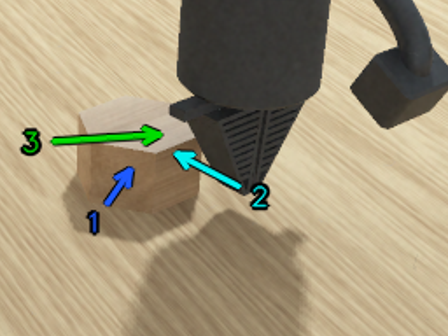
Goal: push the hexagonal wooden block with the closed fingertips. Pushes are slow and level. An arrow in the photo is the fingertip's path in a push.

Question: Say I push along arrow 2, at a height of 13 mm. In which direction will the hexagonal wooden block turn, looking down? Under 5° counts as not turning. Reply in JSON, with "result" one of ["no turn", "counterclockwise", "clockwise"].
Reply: {"result": "counterclockwise"}
